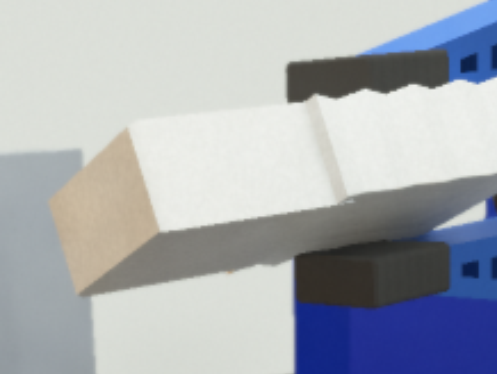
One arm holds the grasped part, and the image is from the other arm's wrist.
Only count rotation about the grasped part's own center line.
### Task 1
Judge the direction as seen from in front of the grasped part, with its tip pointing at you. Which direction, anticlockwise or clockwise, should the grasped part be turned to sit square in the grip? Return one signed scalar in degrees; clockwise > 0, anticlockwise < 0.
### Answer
23
